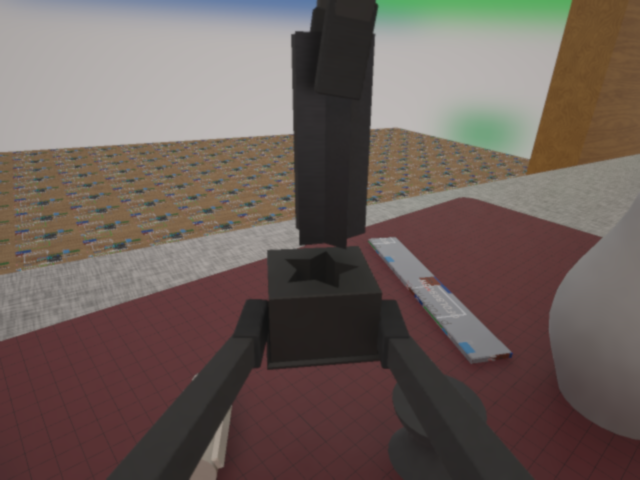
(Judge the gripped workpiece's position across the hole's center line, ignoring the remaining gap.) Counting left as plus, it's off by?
-3 mm

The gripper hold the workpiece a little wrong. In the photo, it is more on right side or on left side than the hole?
Right side

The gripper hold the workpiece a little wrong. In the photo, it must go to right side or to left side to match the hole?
Left side

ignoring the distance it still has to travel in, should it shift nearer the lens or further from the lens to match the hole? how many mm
nearer the lens, 13 mm

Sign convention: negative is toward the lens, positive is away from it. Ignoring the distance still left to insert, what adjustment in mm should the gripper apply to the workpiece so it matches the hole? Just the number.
-13

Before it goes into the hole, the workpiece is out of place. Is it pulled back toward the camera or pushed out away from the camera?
Pushed out
